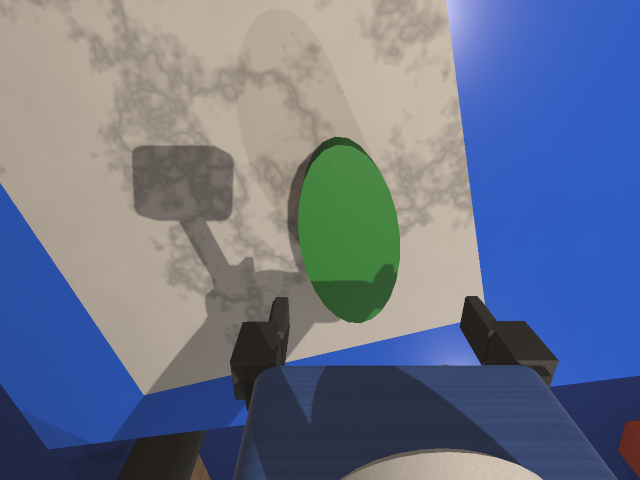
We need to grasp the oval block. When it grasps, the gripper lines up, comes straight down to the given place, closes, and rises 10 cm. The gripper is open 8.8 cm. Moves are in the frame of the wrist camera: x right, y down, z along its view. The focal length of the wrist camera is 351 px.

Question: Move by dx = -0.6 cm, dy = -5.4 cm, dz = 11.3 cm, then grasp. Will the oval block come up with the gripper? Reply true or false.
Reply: true

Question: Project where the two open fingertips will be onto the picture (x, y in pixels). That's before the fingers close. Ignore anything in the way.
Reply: (293, 219) and (399, 219)

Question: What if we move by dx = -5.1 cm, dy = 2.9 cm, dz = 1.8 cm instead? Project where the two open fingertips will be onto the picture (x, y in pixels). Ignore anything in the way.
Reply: (201, 356) and (357, 356)

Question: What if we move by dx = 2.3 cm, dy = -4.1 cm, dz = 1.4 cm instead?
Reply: (333, 233) and (493, 232)
